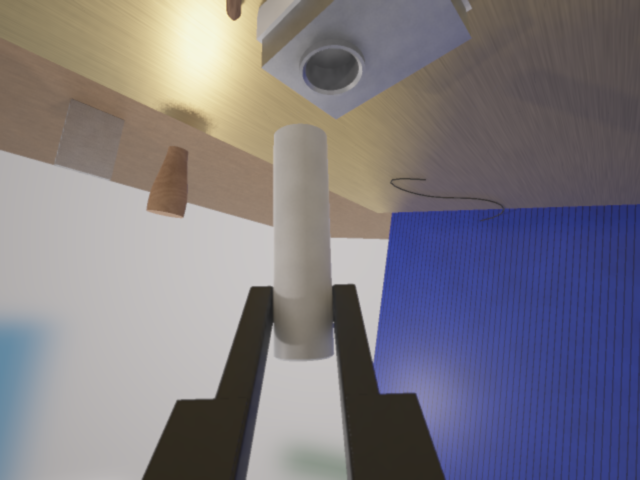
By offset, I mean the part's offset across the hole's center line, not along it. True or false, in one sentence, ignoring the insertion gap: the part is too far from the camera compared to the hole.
True, it is too far from the camera.
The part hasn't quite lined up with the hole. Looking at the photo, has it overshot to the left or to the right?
It has overshot to the left.
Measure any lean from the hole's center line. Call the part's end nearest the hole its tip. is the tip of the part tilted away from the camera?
no
